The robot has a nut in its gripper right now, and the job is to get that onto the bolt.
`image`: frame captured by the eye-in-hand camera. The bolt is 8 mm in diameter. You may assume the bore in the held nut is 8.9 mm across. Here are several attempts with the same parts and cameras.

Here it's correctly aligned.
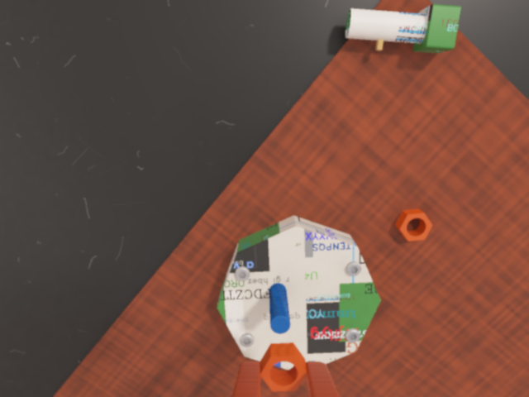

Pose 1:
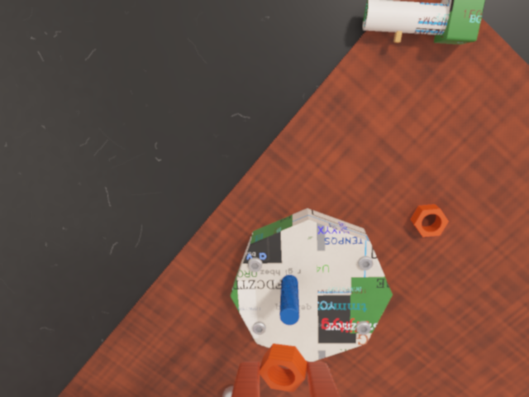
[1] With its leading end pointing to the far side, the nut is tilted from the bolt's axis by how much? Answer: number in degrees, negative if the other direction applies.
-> -6.9

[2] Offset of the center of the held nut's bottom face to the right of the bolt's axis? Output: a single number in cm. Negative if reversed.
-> -0.13

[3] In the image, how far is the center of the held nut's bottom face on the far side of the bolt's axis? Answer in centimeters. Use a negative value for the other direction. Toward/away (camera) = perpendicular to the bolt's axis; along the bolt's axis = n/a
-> -0.07

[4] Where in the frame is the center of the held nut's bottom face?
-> (285, 358)

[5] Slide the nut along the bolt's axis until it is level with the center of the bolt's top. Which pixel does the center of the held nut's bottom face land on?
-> (286, 315)

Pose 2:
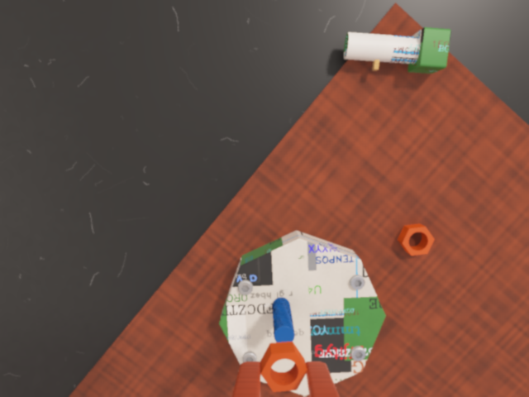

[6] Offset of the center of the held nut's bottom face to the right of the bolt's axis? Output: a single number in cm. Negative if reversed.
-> -0.16

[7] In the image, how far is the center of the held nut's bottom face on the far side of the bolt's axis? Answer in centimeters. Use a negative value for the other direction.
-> -0.03

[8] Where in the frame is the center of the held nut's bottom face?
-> (282, 359)

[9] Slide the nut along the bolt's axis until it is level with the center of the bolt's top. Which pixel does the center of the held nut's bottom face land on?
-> (280, 335)

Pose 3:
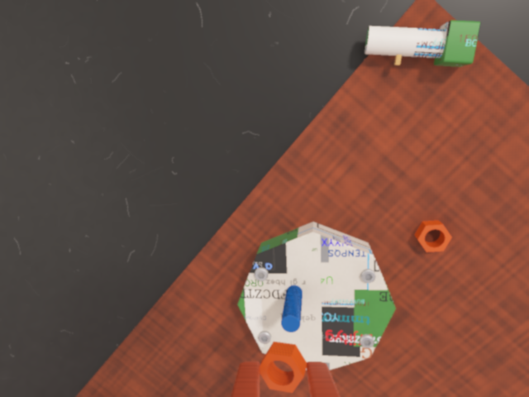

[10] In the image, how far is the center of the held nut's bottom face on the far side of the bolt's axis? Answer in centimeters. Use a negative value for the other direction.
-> -0.46

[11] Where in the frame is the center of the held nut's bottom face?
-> (285, 359)

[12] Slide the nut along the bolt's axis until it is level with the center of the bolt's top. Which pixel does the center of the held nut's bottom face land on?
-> (291, 314)

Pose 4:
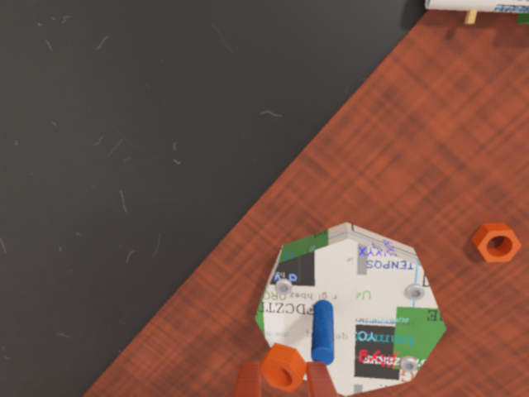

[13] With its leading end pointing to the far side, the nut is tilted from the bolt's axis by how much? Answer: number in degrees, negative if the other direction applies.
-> -9.4

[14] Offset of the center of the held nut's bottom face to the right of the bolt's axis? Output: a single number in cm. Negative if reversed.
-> -1.14

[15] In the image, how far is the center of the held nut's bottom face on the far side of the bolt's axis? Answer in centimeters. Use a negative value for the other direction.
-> 0.07

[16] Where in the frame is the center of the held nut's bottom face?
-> (287, 358)

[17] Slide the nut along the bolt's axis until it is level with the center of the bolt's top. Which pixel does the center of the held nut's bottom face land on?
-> (287, 354)

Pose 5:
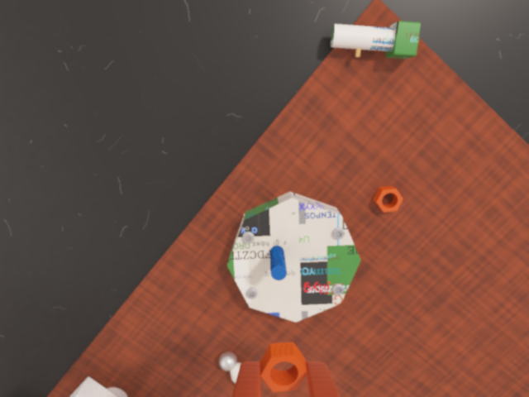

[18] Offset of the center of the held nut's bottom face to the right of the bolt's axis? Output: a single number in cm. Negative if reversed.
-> -0.12

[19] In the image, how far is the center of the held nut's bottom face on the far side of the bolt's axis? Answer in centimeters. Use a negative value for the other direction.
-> 0.16

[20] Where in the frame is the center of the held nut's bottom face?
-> (282, 359)

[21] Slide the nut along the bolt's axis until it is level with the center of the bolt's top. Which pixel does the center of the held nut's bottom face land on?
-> (276, 276)

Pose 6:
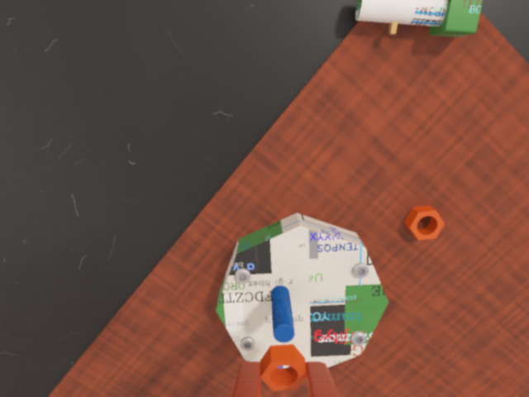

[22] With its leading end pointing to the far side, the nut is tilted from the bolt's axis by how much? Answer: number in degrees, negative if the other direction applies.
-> -7.1

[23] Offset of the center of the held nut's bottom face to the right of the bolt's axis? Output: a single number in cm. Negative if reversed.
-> -0.12

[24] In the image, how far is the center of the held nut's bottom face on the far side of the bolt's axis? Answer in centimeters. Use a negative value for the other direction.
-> 0.11

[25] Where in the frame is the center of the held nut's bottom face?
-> (282, 358)

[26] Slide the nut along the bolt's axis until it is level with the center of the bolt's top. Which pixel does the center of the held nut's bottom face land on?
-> (280, 337)

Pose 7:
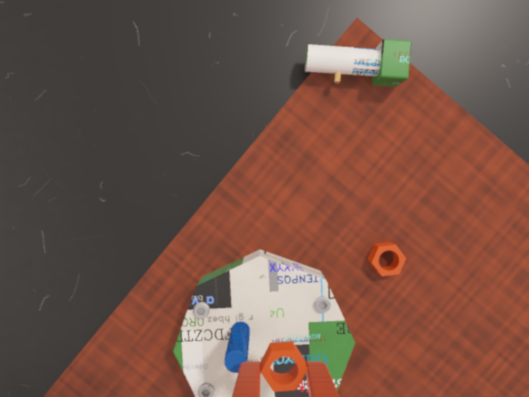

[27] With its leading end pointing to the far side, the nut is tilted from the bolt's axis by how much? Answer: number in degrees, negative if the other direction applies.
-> 0.2

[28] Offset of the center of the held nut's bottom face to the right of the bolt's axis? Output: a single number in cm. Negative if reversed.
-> 1.54

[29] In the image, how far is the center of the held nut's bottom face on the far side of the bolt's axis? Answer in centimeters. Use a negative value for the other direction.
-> -0.20

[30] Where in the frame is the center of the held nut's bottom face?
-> (282, 360)

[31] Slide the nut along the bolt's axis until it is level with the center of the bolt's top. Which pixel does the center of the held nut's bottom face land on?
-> (281, 357)
